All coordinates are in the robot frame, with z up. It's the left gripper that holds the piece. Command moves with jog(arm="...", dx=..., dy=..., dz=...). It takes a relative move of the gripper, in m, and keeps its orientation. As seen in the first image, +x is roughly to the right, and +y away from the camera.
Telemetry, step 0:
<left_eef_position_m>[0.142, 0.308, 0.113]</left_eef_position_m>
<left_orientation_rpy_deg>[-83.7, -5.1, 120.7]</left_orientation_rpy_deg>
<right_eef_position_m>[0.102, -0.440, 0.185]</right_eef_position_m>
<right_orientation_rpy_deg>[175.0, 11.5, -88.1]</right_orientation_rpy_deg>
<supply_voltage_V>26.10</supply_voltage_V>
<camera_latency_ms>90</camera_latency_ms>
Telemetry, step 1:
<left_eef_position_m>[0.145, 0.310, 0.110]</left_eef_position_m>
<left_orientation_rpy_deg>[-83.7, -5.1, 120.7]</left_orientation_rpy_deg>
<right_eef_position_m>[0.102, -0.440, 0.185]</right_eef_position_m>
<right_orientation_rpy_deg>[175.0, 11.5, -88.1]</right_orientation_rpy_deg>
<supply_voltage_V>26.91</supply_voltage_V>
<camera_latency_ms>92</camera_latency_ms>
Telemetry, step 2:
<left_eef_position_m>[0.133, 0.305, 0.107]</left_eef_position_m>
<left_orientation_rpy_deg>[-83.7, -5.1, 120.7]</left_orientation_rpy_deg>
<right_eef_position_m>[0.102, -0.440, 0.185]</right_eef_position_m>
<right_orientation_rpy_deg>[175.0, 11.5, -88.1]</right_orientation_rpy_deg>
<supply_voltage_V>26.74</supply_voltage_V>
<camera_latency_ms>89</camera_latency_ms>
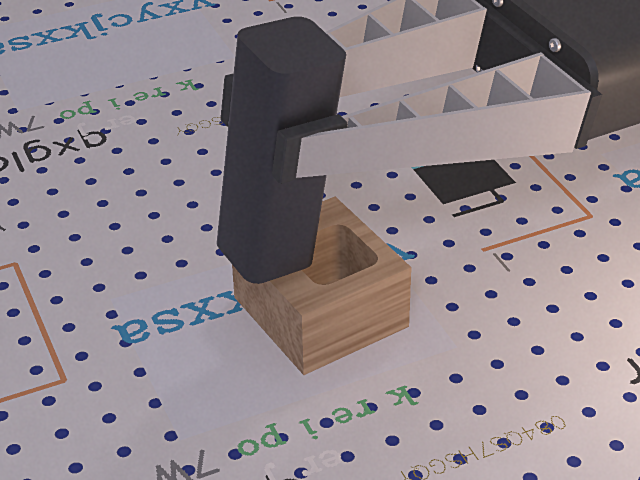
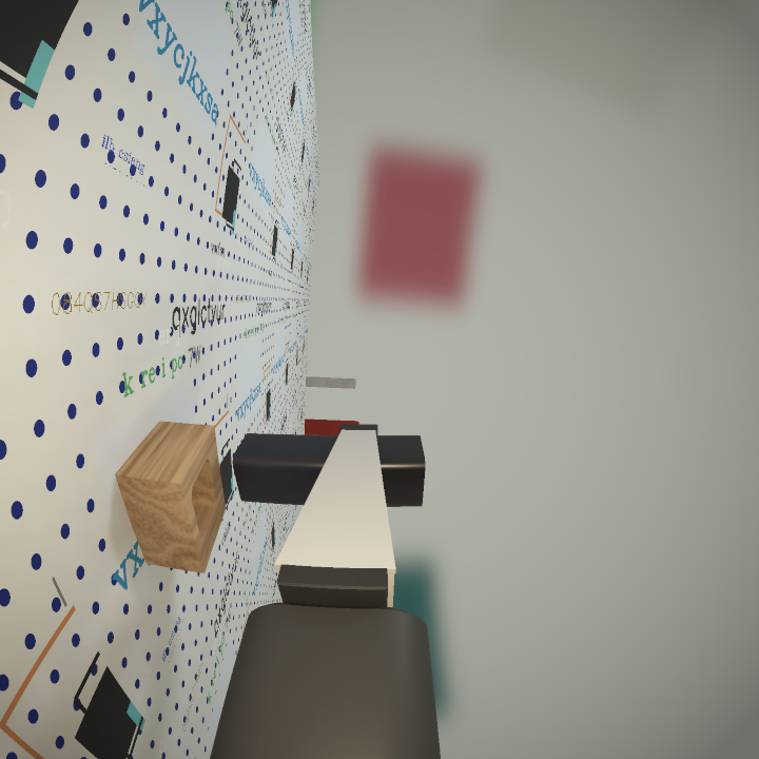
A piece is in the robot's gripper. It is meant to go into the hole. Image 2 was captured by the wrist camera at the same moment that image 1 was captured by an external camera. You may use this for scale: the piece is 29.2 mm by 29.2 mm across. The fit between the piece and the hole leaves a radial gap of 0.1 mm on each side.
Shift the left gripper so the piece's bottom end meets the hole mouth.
jog(arm="left", dx=0.025, dy=0.014, dz=-0.014)

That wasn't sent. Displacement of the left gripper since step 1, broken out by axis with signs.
[-0.012, -0.005, -0.003]
